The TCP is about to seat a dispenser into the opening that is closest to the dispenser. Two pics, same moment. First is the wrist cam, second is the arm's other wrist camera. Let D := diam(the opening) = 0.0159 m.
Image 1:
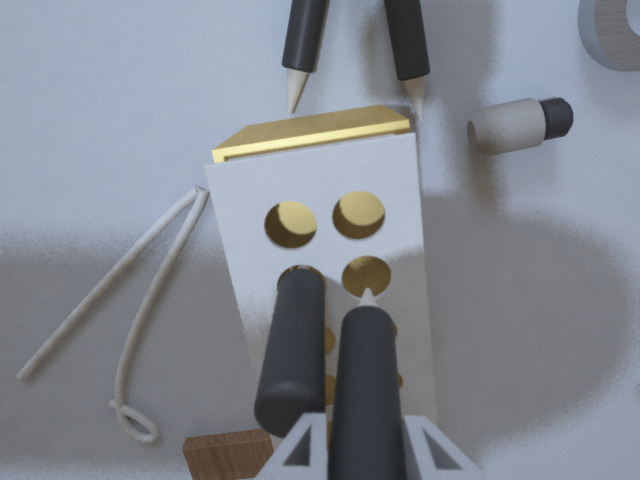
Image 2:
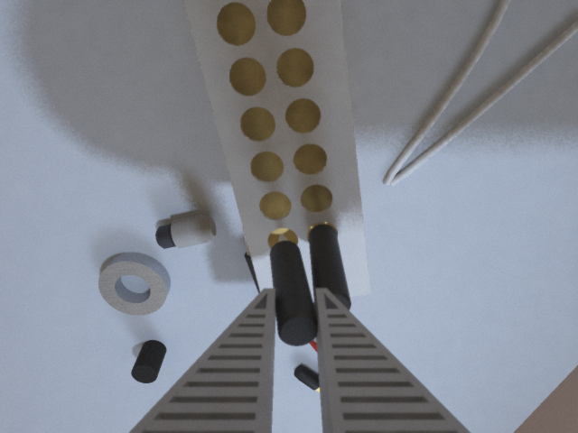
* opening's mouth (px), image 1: [366, 278]
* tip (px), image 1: [367, 290]
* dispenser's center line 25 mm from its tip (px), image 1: [367, 338]
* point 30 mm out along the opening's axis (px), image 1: [377, 331]
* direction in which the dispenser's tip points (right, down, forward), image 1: [0.10, -0.41, 0.91]
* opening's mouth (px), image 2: [283, 241]
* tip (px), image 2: [281, 235]
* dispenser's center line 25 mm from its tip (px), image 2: [286, 259]
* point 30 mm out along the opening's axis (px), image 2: [282, 275]
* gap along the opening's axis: 0.3 mm
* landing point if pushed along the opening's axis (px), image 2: [281, 234]
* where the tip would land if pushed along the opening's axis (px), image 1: [367, 290]
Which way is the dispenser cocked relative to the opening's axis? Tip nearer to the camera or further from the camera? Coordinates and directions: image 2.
further
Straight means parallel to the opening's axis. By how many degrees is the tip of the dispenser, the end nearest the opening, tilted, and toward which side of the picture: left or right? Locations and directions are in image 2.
5° to the left
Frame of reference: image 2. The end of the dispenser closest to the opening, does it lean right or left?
It leans left.
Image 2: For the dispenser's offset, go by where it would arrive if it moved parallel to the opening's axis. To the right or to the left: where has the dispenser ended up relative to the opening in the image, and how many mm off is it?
To the left, 0.7 mm
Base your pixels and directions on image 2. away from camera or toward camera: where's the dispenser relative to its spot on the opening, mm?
toward camera, 3.9 mm
